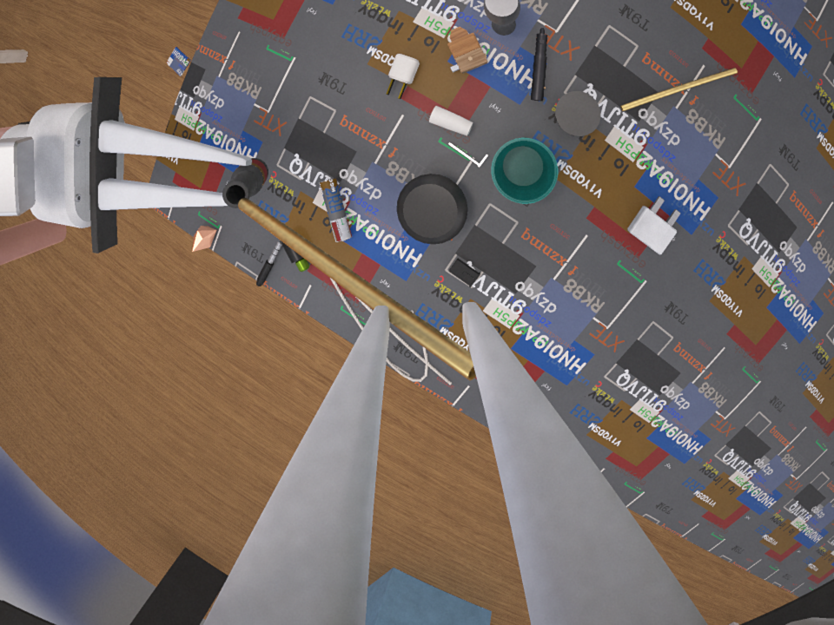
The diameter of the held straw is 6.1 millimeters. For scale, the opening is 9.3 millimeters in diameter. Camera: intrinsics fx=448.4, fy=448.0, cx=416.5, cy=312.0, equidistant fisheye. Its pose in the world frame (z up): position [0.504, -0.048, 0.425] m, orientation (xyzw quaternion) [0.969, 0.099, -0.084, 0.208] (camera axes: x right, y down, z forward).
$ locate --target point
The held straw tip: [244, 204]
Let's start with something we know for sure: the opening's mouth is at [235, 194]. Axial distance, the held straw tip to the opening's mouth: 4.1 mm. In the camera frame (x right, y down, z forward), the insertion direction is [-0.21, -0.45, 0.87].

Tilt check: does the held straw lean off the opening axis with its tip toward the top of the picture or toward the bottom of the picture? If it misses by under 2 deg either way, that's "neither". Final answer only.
up
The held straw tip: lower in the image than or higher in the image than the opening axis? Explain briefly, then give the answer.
Tip at [244, 204], opening at [235, 194]
Gap along the axis ≈ 4.1 mm
Pushed straight in, it lands at [245, 202]
Its miss has a component of 8.7 px toward the bottom of the picture
Scale that way ≈ 2.11 px/mm
Offset = 8.7 / 2.11 = 4.1 mm
So: lower
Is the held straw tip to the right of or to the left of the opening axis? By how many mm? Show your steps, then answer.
Tip at [244, 204], opening at [235, 194]
Gap along the axis ≈ 4.1 mm
Pushed straight in, it lands at [245, 202]
Its miss has a component of 9.0 px to the right
Scale that way ≈ 2.1 px/mm
Offset = 9.0 / 2.1 = 4.3 mm
So: 4.3 mm right
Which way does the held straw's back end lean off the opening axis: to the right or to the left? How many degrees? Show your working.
Tip at [244, 204]
50 mm back along its center line: [299, 244]
If it were straight, that would be at [223, 236]
The difference has a component of 71.0 px to the right
At about 2.73 px/mm, that's 71.0 / 2.73 = 26.0 mm
Its back end leans asin(26.0 / 50) = 31° that way, so its tip points to the left
So: 31 deg right
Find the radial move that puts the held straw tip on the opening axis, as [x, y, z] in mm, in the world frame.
[-4.4, 3.4, 2.0]
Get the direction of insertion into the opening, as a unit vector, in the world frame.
[-0.41, 0.00, -0.91]
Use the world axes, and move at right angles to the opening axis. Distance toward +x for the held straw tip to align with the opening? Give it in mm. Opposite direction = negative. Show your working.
Move to the right ≈ -4.3 mm, along [0.90, 0.16, -0.41]
Move toward the bottom of the picture ≈ -4.1 mm, along [0.15, -0.99, -0.07]
x: -4.3 × 0.9 + -4.1 × 0.15 = -4.5 mm
So: -4.5
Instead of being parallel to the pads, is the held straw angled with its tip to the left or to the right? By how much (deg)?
42 deg left
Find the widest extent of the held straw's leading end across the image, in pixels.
13
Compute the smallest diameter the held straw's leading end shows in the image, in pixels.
11
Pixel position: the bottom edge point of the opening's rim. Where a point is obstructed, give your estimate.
[236, 204]
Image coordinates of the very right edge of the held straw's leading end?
[250, 202]
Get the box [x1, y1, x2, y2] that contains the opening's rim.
[225, 184, 245, 204]
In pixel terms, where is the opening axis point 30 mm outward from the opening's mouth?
[223, 210]
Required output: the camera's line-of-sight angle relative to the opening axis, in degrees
15
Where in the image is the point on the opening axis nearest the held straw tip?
[234, 196]
